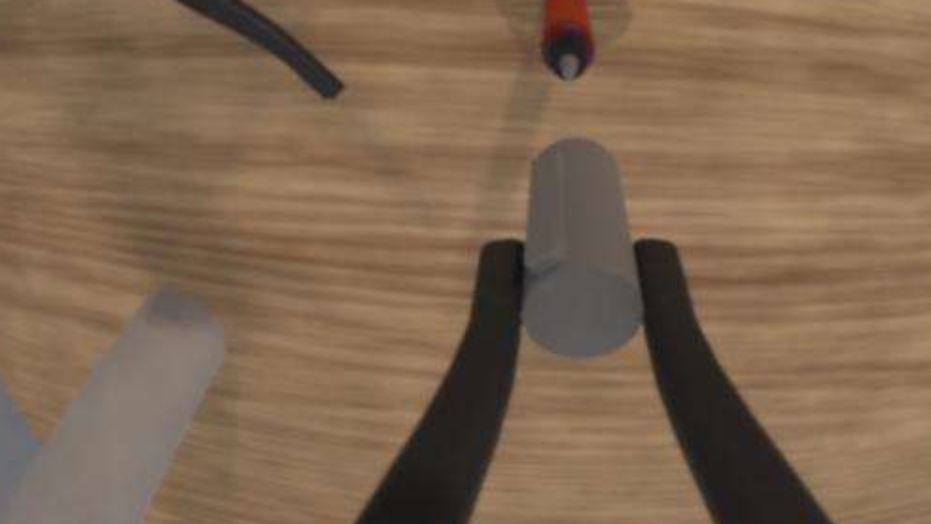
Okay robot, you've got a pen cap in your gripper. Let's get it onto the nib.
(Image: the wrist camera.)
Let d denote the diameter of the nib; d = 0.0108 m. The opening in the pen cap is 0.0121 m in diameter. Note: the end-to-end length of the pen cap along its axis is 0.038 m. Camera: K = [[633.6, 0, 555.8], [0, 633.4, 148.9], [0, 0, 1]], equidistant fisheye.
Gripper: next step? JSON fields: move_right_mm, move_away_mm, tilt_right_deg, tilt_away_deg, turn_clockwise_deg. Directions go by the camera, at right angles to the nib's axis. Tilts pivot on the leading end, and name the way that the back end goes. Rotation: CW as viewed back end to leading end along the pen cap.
{"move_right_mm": 0.0, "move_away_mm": 0.0, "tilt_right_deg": 0, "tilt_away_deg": 0, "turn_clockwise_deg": 0}
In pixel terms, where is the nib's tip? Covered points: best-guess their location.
(569, 73)
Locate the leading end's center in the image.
(575, 176)
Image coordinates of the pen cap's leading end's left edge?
(531, 179)
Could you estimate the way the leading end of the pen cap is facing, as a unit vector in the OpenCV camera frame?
[0.00, -0.44, 0.90]
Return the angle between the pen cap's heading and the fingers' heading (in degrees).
0°
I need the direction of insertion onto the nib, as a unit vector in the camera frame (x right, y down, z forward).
[0.00, -0.44, 0.90]
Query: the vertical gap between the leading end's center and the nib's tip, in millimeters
56.2 mm
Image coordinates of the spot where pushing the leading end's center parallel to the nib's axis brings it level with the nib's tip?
(569, 73)
